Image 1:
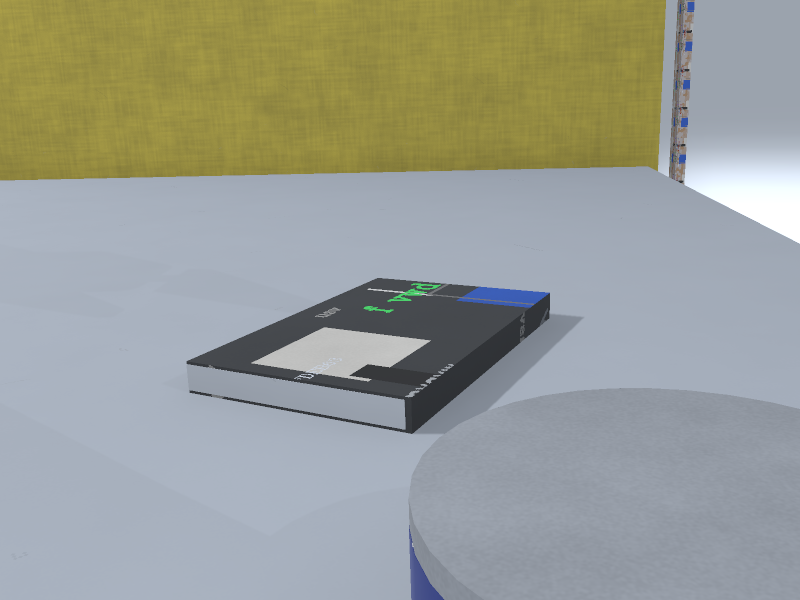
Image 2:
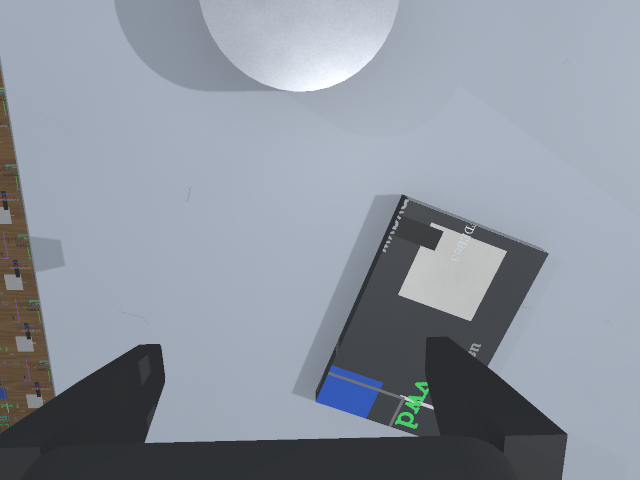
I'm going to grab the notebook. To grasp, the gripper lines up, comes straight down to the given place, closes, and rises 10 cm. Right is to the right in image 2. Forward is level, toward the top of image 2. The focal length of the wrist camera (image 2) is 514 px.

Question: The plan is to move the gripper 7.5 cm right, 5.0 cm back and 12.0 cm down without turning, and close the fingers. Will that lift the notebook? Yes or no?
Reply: No

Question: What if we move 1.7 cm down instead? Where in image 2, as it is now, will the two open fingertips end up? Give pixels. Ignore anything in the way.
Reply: [177, 337] and [415, 330]

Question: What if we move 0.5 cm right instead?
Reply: [180, 361] and [442, 355]

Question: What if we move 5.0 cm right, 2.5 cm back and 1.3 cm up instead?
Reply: [322, 458] and [593, 451]

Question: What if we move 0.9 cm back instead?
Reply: [165, 387] and [423, 380]

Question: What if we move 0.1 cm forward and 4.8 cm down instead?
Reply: [197, 298] and [401, 293]

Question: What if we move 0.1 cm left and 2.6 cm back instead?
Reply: [167, 432] and [417, 426]

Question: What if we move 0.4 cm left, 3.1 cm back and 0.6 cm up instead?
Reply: [153, 458] and [411, 452]

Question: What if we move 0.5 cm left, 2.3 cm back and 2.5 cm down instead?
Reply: [173, 382] and [393, 377]
